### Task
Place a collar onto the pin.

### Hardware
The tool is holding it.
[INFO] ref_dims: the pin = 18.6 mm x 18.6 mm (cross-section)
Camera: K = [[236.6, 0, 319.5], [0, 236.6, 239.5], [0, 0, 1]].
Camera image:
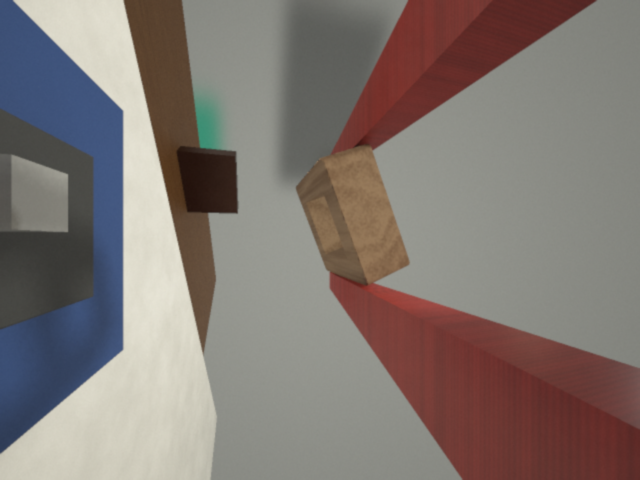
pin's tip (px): (43, 198)
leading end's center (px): (324, 227)
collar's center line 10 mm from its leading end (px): (347, 218)
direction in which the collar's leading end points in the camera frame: [-0.89, 0.36, -0.27]
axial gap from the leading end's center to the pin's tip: 83.5 mm
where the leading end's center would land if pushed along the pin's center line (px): (38, 223)
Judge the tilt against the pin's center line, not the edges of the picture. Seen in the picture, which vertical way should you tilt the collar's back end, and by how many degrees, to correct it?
Down, 21.2°
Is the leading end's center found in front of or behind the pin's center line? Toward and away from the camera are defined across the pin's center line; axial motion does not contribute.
in front
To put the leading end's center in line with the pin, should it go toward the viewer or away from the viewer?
away
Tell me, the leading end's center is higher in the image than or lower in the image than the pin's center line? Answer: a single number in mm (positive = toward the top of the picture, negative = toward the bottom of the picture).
-7.0
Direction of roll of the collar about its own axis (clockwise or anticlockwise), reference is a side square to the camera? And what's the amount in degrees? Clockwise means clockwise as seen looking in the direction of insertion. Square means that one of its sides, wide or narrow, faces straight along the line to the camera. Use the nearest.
3.5° anticlockwise
